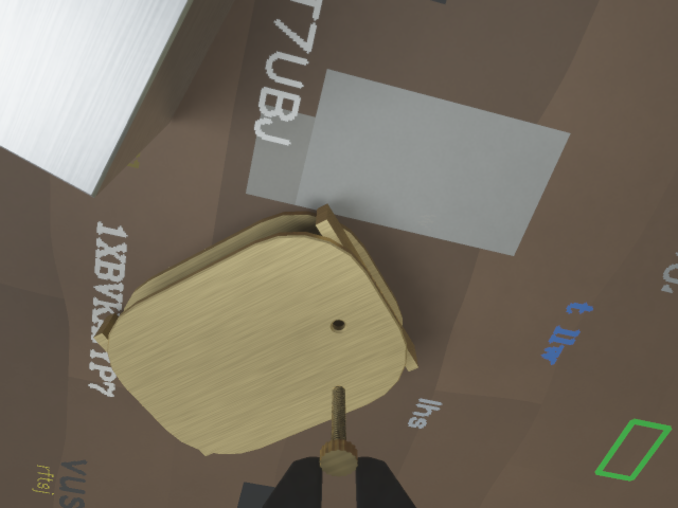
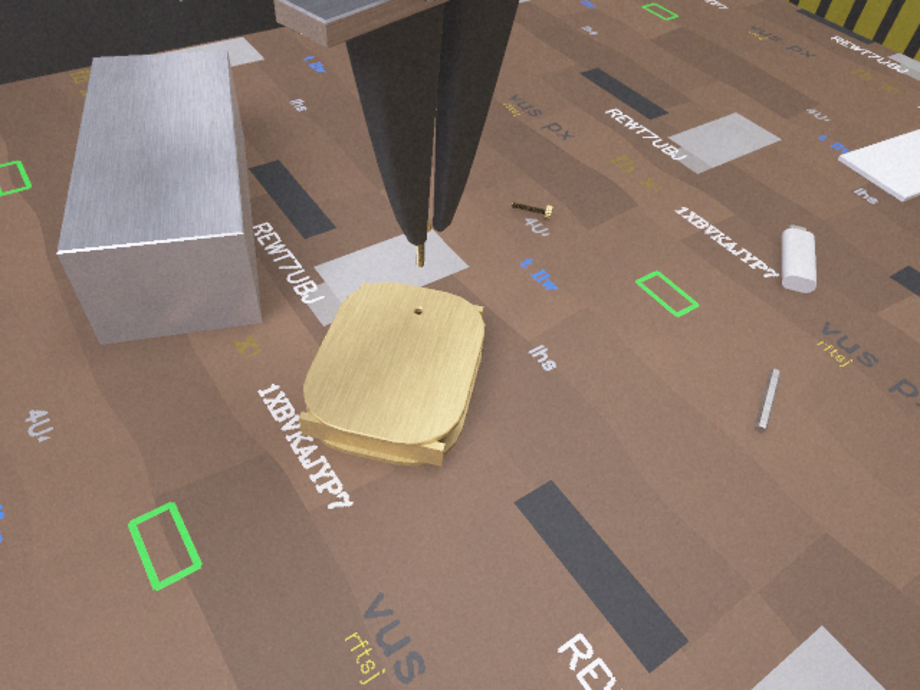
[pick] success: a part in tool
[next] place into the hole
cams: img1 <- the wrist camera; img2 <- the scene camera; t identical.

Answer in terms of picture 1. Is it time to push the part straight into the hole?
Yes. It's lined up and straight, so guide it straight in.
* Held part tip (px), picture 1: (338, 390)
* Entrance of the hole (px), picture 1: (338, 326)
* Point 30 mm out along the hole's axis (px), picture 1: (338, 411)
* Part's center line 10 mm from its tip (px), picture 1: (338, 424)
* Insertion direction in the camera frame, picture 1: [0.00, -0.48, 0.88]
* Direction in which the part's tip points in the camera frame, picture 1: [0.00, -0.47, 0.88]
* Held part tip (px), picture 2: (420, 264)
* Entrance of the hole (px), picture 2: (418, 310)
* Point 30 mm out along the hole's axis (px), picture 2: (420, 251)
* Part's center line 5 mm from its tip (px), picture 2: (420, 254)
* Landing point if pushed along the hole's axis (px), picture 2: (418, 310)
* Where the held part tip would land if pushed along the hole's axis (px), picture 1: (338, 326)

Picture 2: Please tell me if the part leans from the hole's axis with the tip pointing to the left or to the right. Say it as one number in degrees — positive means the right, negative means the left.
0

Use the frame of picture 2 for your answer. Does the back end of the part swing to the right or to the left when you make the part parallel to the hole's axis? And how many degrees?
0 degrees
